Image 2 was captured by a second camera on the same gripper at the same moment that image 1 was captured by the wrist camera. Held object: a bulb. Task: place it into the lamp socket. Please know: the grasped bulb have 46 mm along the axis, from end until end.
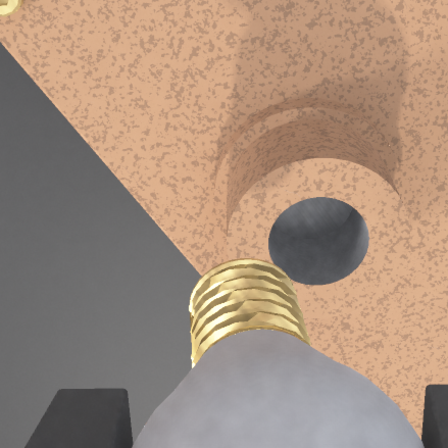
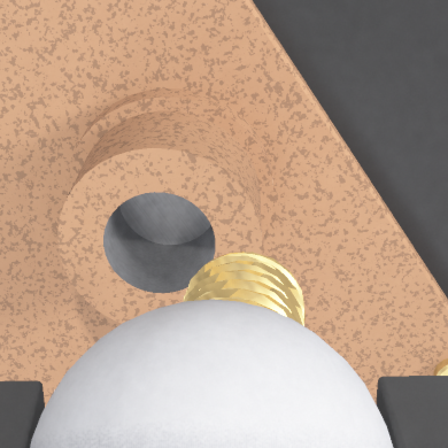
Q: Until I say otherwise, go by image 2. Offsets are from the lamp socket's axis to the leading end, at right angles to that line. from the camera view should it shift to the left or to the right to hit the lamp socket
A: to the left
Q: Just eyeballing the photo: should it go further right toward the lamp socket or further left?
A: It should go further left.
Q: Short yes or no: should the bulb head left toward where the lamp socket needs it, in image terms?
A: Yes
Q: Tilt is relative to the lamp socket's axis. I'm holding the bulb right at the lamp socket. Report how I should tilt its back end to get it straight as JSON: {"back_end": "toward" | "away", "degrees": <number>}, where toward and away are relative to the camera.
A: {"back_end": "away", "degrees": 3}
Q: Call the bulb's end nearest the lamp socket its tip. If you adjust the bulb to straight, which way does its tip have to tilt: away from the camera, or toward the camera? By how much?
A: Toward the camera, 3 degrees
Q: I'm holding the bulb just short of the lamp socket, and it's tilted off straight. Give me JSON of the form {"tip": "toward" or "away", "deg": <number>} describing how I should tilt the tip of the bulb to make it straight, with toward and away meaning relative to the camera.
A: {"tip": "toward", "deg": 3}
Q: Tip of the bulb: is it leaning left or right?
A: Right.
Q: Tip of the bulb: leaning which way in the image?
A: Right
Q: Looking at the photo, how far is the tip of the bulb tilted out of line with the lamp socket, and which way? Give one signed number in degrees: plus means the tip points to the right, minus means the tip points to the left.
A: 5°
